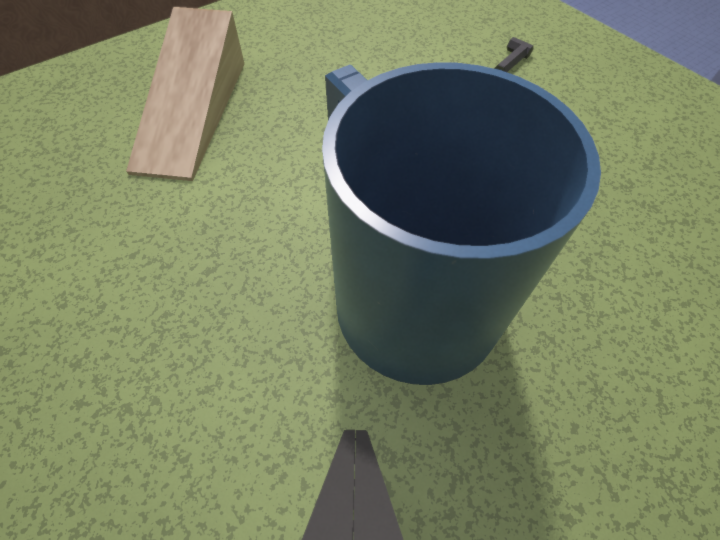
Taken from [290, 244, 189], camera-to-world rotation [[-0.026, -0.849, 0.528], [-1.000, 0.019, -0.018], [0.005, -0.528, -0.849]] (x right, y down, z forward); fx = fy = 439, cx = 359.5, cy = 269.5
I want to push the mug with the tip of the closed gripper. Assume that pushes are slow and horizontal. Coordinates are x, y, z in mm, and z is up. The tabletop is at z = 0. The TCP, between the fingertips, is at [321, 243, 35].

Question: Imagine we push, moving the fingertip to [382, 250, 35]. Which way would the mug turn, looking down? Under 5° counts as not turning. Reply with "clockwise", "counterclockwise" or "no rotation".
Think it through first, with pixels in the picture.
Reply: The push goes from [355, 433] to [337, 278].
In the picture, it goes mostly up.
The center of mass is at [421, 243]. Projected to the push's height, it's at [418, 255].
The push's line passes left of the center of mass.
Pushing up, left of the center of mass, turns it clockwise.
Answer: clockwise

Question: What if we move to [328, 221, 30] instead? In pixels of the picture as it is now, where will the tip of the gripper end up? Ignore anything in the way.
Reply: [419, 413]

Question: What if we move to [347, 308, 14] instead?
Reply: [195, 380]

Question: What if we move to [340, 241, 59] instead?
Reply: [362, 354]

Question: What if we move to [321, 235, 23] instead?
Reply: [378, 439]

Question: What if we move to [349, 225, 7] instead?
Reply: [397, 376]

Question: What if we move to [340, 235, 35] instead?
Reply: [378, 377]
